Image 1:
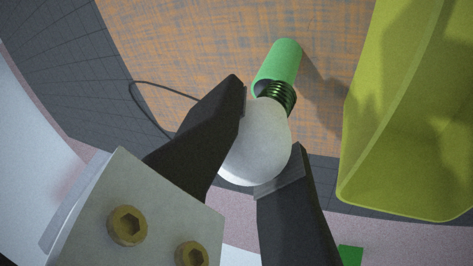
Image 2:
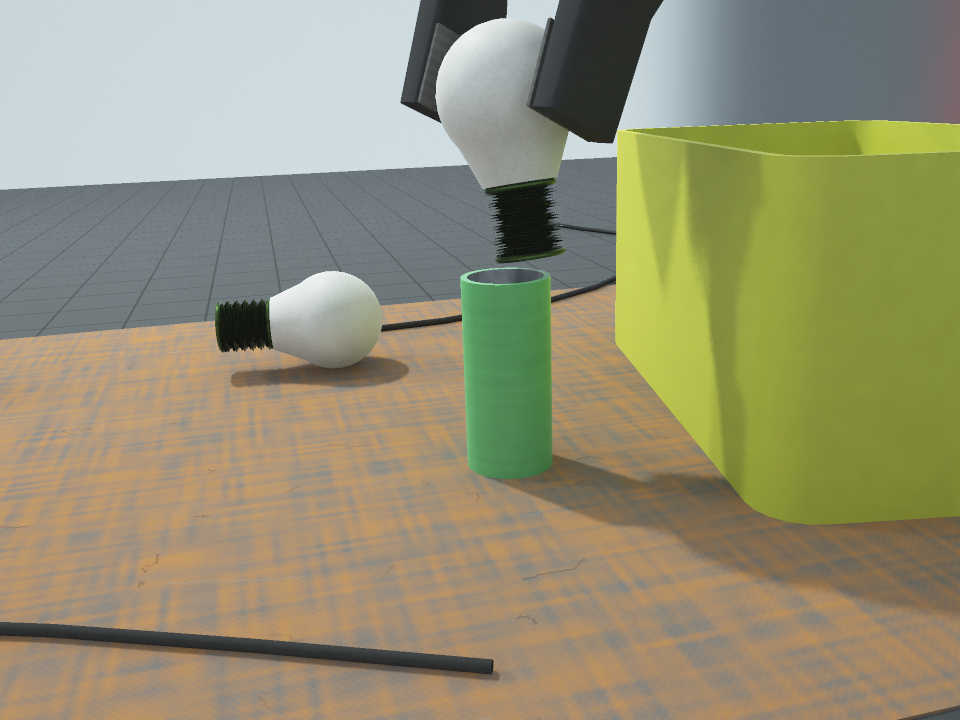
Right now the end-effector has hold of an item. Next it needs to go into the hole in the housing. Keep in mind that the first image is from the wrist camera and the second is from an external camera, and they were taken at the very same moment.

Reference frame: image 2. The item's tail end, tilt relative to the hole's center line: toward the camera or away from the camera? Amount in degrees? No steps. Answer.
Away, 6 degrees
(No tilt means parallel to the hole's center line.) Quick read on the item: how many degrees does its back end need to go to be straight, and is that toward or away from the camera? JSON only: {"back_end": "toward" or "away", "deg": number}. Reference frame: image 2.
{"back_end": "toward", "deg": 6}
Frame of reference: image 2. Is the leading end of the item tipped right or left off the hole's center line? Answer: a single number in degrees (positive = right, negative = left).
7
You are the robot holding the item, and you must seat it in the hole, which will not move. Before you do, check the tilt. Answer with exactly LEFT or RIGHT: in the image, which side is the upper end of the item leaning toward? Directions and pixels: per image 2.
LEFT
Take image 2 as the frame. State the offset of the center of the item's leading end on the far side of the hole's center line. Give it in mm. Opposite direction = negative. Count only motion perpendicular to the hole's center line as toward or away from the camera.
3.8
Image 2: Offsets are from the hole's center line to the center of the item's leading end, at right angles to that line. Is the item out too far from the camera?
Yes
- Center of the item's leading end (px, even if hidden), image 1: (280, 94)
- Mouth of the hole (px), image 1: (269, 92)
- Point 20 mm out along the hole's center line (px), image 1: (258, 119)
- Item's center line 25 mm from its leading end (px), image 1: (260, 124)
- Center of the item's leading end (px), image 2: (530, 257)
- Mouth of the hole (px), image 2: (505, 276)
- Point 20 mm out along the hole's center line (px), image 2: (502, 186)
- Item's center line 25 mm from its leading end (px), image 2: (514, 147)
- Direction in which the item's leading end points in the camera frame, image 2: [0.15, 0.97, 0.17]
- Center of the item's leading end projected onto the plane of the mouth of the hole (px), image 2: (530, 272)
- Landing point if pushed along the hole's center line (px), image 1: (282, 90)
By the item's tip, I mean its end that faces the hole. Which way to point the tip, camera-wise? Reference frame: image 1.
Toward the camera.
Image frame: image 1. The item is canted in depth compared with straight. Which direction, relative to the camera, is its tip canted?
Away from the camera
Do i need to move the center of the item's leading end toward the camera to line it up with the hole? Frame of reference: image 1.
No
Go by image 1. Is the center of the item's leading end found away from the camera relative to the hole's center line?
No
